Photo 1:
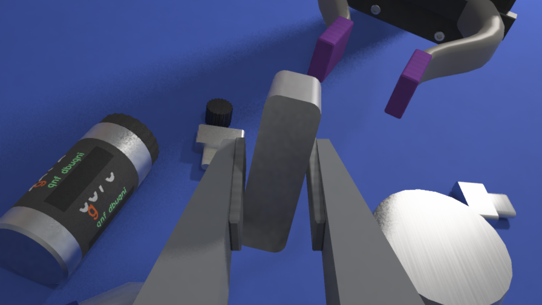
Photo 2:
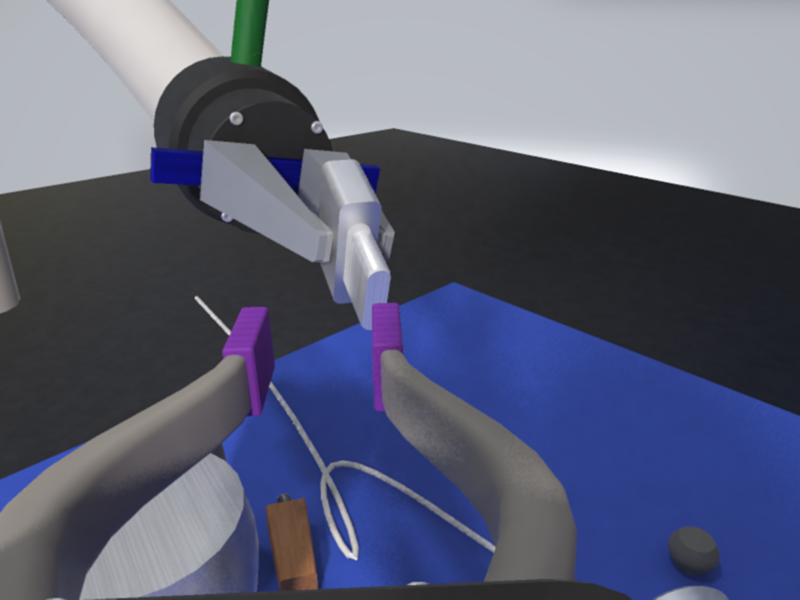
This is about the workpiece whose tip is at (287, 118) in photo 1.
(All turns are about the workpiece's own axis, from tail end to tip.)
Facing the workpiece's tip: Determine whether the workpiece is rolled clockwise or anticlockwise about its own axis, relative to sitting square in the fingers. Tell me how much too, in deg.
anticlockwise, 12°
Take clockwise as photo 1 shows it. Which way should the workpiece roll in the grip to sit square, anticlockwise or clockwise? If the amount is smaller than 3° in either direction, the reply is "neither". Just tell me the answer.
anticlockwise
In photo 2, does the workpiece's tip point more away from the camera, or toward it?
toward
